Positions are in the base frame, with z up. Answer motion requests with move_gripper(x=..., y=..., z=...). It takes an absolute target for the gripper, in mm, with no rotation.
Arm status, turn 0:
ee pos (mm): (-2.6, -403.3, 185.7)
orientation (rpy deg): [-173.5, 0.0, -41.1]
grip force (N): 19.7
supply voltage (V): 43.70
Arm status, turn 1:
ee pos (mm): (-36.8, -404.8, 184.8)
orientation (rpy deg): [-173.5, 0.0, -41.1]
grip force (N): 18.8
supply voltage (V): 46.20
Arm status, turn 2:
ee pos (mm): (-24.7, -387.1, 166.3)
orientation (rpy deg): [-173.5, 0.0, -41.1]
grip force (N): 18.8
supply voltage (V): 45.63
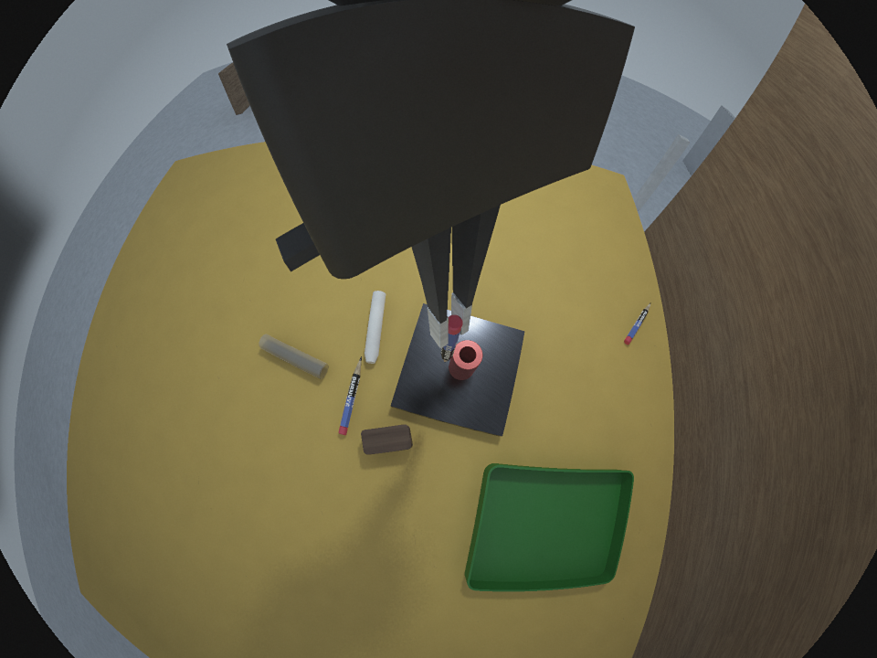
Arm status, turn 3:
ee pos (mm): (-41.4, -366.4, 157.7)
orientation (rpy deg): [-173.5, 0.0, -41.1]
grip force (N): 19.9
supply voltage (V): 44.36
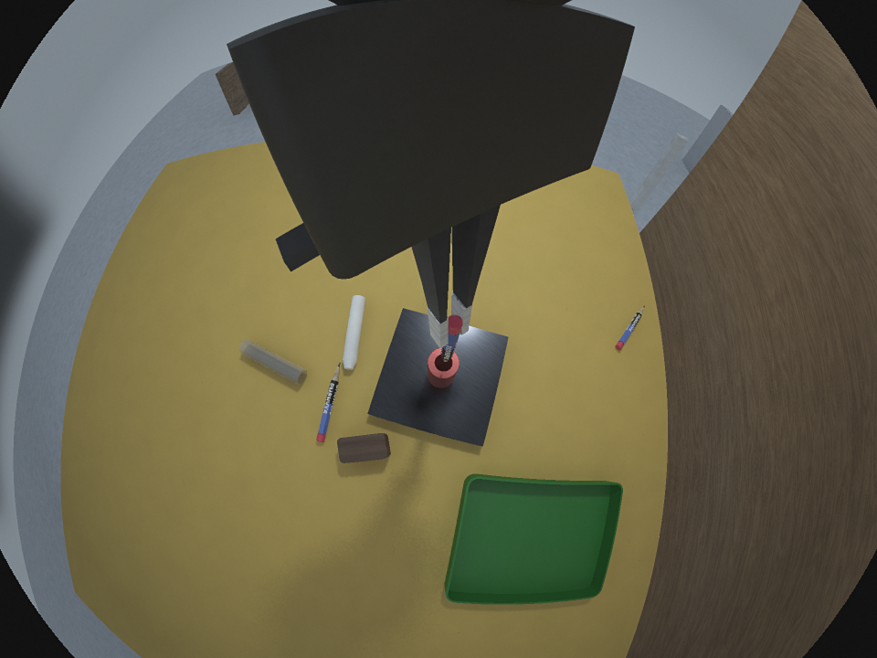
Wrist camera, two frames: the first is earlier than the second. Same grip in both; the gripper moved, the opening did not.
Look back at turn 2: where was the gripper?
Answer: (-24.7, -387.1, 166.3)

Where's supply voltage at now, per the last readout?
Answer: 44.36 V

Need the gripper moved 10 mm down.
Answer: move_gripper(x=-41.4, y=-366.4, z=147.7)
